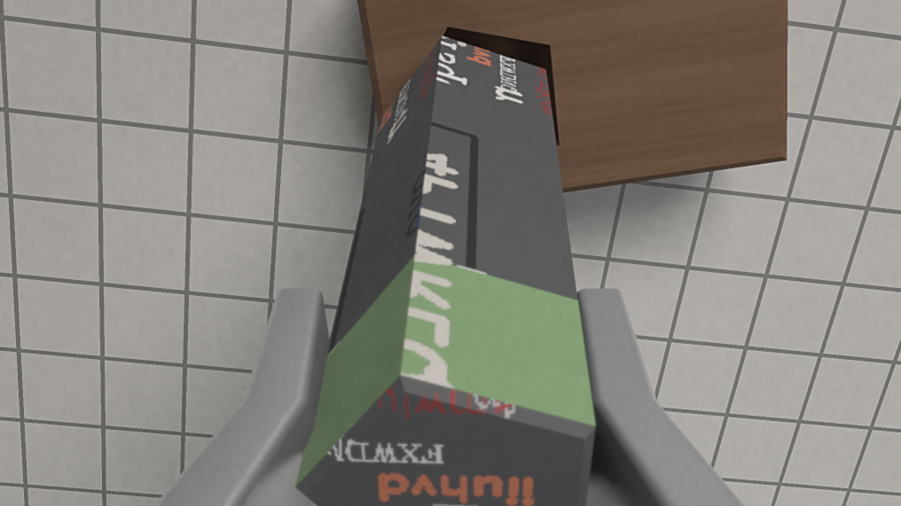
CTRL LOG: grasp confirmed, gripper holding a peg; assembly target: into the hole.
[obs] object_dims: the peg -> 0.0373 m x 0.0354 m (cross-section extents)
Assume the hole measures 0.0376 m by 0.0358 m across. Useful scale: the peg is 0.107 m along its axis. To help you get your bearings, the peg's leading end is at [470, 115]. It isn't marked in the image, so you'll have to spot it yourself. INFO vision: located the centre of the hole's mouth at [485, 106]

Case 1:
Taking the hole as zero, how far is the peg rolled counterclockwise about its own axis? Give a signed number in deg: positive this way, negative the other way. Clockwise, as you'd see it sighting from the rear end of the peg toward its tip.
-8
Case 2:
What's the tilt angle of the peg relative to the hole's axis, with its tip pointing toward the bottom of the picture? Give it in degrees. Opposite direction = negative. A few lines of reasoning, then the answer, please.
Tip at [470, 115]
50 mm back along its center line: [465, 240]
If it were straight, that would be at [490, 183]
The difference has a component of 58.8 px toward the bottom of the picture
At about 5.54 px/mm, that's 58.8 / 5.54 = 10.6 mm
Its rear end leans asin(10.6 / 50) = 12° that way, so its tip points toward the top of the picture
Answer: -12
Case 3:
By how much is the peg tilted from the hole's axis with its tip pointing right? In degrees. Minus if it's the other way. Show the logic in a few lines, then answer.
Tip at [470, 115]
50 mm back along its center line: [465, 240]
If it were straight, that would be at [490, 183]
The difference has a component of 23.5 px left
At about 5.85 px/mm, that's 23.5 / 5.85 = 4.0 mm
Its rear end leans asin(4.0 / 50) = 5° that way, so its tip points right
Answer: 5
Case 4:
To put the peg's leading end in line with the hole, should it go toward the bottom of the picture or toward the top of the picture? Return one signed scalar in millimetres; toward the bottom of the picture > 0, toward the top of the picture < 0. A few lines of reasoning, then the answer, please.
Tip at [470, 115], hole at [485, 106]
Gap along the axis ≈ 7.3 mm
Pushed straight in, it lands at [468, 108]
Its miss has a component of 2.3 px toward the bottom of the picture
Scale that way ≈ 4.34 px/mm
Offset = 2.3 / 4.34 = 0.5 mm
Answer: -0.5
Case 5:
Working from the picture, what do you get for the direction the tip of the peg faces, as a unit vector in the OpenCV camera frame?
[0.04, -0.56, 0.83]
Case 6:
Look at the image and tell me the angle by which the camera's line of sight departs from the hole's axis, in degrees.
13 degrees
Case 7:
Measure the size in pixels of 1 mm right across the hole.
4.4
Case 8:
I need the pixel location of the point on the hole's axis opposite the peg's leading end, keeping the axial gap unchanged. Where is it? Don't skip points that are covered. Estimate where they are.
[488, 113]
